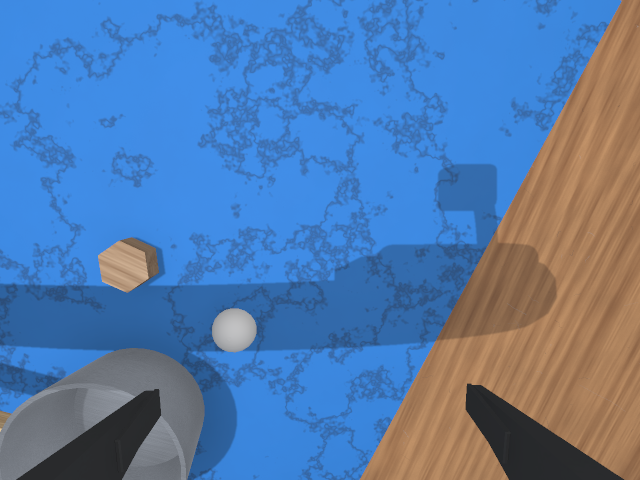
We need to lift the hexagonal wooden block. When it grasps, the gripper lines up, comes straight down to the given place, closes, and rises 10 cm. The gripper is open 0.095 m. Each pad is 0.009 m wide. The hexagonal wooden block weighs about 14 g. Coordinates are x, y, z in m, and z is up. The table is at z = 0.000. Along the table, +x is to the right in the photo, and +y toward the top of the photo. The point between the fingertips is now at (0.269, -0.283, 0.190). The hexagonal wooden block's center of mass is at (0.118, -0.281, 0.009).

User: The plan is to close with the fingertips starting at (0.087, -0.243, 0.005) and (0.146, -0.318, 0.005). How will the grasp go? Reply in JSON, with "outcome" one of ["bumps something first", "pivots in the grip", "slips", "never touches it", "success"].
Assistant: {"outcome": "success"}
